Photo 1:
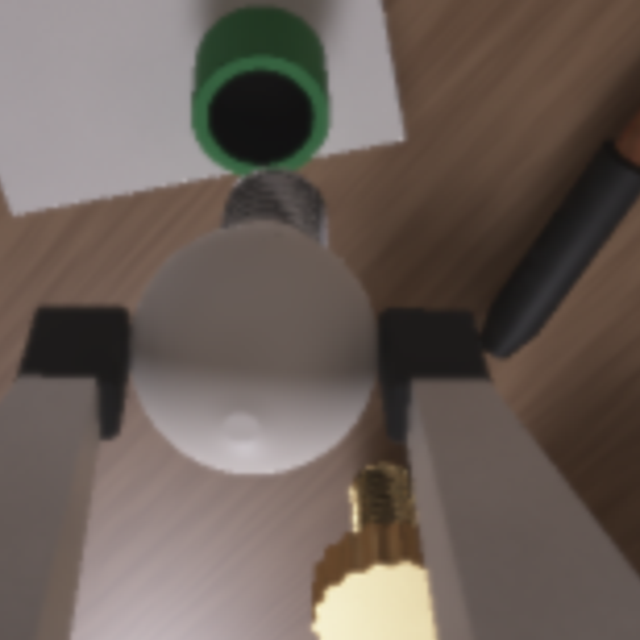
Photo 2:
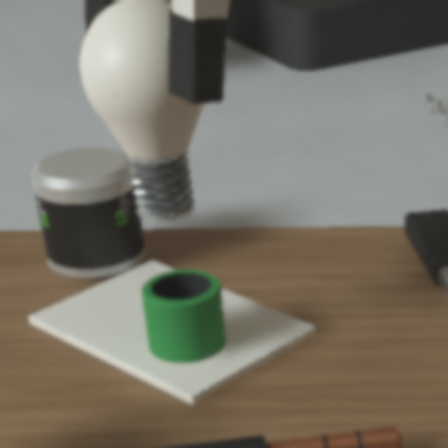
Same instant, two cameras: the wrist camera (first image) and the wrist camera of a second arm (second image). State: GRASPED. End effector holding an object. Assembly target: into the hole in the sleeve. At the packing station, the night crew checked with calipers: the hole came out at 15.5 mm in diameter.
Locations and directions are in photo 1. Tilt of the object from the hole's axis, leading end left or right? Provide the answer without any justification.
right
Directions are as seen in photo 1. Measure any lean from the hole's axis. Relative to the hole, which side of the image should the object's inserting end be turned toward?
Left
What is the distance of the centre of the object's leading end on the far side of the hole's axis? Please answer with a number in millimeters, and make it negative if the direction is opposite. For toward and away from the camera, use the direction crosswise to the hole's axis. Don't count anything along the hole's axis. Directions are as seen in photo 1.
3
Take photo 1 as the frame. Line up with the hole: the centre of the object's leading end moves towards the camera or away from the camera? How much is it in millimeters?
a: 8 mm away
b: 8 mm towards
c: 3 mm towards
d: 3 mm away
c
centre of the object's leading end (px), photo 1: [276, 211]
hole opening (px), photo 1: [260, 118]
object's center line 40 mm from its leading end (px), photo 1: [246, 398]
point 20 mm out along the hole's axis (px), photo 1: [261, 191]
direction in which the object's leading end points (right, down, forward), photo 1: [0.09, -0.60, 0.80]
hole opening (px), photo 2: [181, 286]
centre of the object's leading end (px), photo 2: [166, 211]
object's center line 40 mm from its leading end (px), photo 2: [140, 24]
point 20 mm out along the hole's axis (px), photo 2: [172, 208]
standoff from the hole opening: 21 mm
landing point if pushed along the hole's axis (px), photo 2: [175, 292]
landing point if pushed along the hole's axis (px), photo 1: [274, 135]
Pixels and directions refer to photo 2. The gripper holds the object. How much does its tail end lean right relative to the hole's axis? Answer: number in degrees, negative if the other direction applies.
-2
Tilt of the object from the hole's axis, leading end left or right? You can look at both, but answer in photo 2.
right
